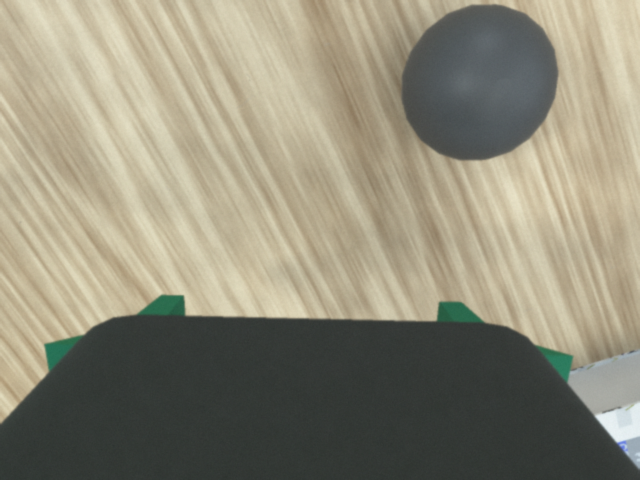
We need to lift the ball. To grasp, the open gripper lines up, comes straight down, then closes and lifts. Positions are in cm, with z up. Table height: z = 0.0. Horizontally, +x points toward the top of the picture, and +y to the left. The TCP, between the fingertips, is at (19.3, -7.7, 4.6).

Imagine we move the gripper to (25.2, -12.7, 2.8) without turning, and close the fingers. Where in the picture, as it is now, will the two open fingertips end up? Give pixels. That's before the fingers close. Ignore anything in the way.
(344, 110) and (597, 117)

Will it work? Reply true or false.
true

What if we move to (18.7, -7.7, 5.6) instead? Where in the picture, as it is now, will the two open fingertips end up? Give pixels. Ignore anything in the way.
(178, 338) and (443, 344)

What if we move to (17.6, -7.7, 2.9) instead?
(202, 326) and (422, 331)

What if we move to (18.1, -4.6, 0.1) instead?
(141, 284) and (334, 289)
